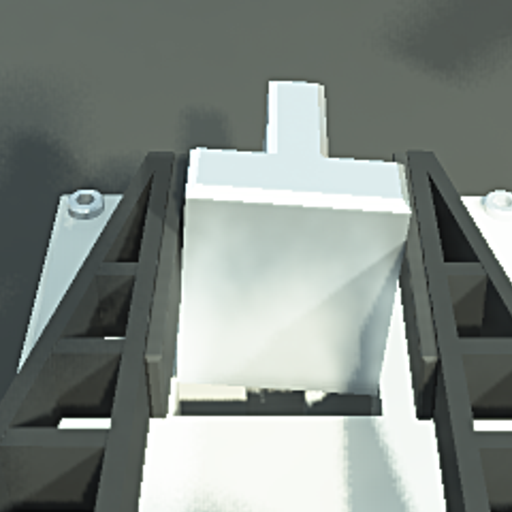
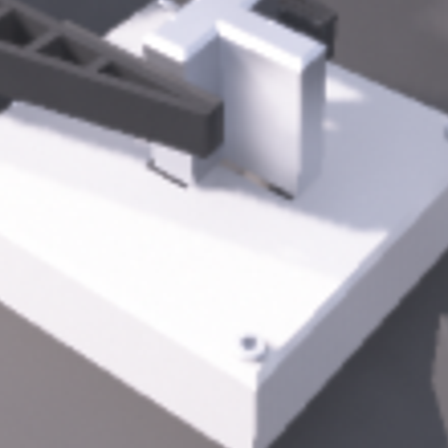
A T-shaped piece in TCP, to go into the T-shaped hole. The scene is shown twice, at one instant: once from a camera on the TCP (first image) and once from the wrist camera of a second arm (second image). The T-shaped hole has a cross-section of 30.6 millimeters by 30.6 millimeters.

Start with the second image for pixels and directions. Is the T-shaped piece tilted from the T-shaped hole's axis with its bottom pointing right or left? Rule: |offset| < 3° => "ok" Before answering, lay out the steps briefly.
Bottom at (252, 159)
30 mm back along its center line: (250, 50)
If it were straight, that would be at (256, 45)
The difference has a component of 5.8 px left
At about 5.16 px/mm, that's 5.8 / 5.16 = 1.1 mm
Its rear end leans asin(1.1 / 30) = 2° that way, so its bottom points right
Answer: ok
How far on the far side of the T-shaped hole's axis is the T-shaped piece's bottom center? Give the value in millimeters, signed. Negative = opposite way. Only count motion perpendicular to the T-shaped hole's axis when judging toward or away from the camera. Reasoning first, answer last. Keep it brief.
The second image: bottom at (252, 159), T-shaped hole at (244, 158)
The first image: bottom at (276, 322), T-shaped hole at (276, 338)
Let g be the gap along the axis, d the offset away from the second image's camera, and s the offset to the right in the second image
s ≈ 1.9 mm
In the second image it looks -0.2 mm out along the axis: 0.74 g + 0.67 d = -0.2
In the first image it looks 2.4 mm out along the axis: 0.7 g - 0.43 d + 0.57 s = 2.4
Solving: g = 1.0 mm, d = -1.4 mm
Answer: -1.4
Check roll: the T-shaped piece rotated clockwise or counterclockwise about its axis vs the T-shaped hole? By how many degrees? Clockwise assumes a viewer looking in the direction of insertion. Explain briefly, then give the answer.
Across its bottom, its midline runs from (203, 132) to (305, 187)
Matched to the T-shaped hole, that would run from (202, 133) to (306, 186)
So it's rolled about 1° clockwise
Answer: 1° clockwise
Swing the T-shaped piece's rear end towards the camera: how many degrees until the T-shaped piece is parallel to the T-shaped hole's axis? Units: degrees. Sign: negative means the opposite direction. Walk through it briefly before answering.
If it were straight, the T-shaped piece would be seen about 48° from end-on
It's seen about 45° from end-on
Its rear end leans 48 - 45 = 3° closer to the camera, so its bottom points farther from the camera
Answer: -3
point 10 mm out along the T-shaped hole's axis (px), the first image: (277, 290)
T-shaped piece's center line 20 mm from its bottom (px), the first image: (288, 224)
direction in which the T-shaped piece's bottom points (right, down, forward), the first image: [-0.08, 0.85, 0.52]
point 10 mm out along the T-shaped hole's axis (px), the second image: (245, 122)
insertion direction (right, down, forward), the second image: [0.04, 0.71, 0.70]
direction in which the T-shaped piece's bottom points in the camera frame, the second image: [0.08, 0.67, 0.74]
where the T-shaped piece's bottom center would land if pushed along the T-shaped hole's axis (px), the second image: (252, 162)
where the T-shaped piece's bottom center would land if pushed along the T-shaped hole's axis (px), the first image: (276, 327)
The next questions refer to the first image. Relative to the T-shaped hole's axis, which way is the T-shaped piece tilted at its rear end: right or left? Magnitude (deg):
4° right
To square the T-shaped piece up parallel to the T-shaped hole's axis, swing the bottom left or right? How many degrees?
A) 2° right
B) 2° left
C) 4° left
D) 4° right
D
